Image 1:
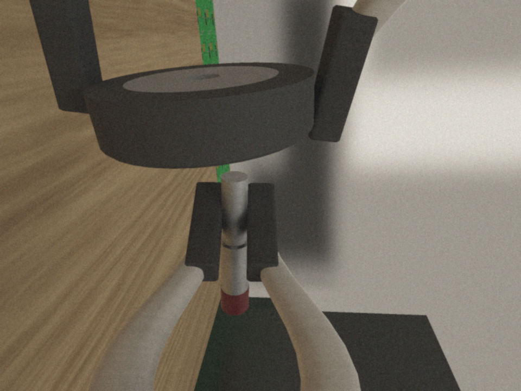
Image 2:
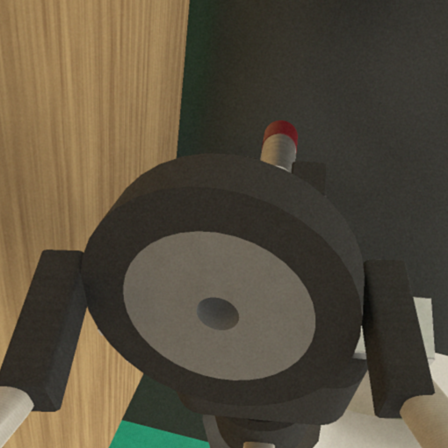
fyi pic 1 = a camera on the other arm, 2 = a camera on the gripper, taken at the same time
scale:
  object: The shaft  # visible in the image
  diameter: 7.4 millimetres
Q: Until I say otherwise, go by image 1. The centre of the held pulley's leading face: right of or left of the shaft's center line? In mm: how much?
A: Left, 6 mm
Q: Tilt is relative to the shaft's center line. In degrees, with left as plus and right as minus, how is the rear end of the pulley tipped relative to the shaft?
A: +5°
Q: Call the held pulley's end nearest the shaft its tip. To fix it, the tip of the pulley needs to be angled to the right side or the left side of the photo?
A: It needs to be angled to the left side.
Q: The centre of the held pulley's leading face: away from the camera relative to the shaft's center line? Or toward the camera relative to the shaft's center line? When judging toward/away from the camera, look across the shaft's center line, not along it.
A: Toward
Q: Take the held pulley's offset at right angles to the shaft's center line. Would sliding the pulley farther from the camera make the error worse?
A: No
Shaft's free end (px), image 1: (234, 176)
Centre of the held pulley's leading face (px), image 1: (209, 128)
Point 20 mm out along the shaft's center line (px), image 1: (234, 101)
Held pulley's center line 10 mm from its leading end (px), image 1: (204, 86)
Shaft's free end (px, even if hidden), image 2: (268, 230)
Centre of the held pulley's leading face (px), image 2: (232, 272)
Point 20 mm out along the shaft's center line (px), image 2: (260, 290)
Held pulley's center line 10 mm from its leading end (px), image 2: (220, 306)
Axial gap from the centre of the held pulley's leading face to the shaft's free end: 13 mm
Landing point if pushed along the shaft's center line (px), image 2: (240, 234)
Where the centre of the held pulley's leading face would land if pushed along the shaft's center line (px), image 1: (211, 178)
